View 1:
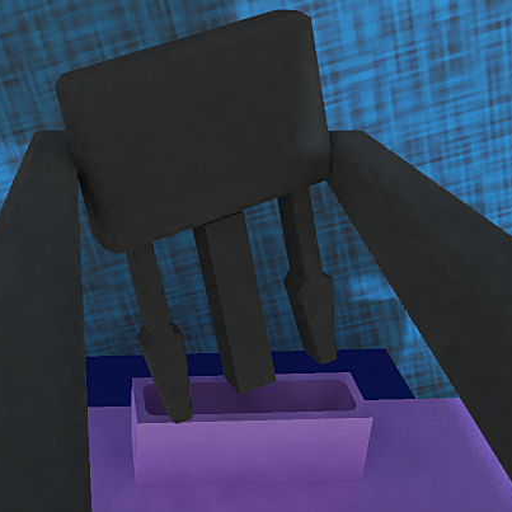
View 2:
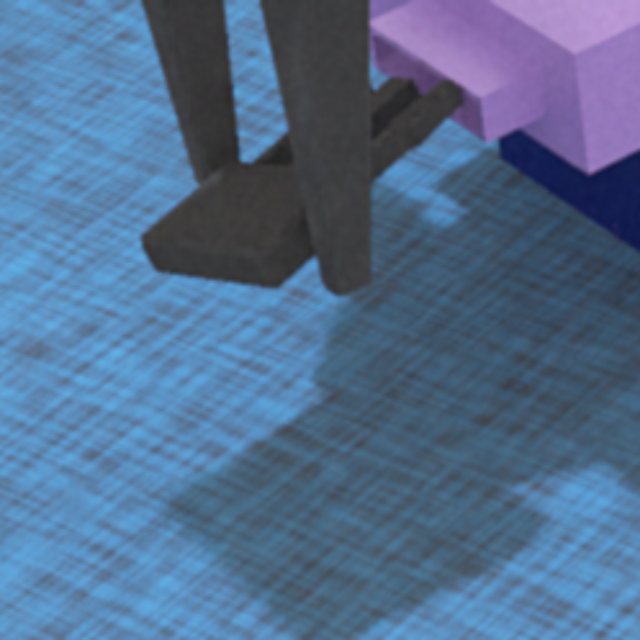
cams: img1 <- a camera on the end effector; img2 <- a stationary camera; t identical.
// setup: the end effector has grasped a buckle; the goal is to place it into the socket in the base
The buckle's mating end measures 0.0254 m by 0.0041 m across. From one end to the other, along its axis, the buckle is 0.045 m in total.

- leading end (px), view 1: [250, 381]
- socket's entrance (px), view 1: [247, 396]
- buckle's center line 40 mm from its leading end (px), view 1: [189, 82]
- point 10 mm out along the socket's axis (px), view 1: [253, 335]
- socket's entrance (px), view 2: [425, 82]
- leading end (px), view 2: [409, 87]
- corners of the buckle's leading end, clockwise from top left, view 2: [354, 72], [453, 79], [465, 103], [366, 95]
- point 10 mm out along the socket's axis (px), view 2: [370, 108]
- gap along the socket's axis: 2.8 mm
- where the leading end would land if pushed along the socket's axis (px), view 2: [424, 80]
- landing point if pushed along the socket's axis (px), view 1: [249, 398]
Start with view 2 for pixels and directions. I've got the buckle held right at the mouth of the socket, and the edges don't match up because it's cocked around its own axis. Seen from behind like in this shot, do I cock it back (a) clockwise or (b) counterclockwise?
a
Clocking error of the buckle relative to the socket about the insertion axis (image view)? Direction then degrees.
CCW 16 deg
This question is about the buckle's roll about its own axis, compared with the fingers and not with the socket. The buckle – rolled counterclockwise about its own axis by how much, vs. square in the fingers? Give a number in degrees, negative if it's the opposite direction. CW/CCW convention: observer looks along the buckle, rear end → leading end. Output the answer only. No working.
15
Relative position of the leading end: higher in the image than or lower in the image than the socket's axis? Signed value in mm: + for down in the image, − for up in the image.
-0.3
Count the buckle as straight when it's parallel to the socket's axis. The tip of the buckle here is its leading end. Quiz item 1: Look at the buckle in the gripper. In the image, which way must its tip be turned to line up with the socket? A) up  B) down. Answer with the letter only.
B
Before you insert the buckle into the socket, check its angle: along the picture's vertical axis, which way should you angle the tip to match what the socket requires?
Down
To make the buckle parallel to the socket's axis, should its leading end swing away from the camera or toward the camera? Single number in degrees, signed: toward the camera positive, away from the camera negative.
5
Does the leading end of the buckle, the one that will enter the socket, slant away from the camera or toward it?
away
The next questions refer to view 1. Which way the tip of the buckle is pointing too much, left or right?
It points too much to the right.
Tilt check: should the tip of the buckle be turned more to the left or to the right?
left
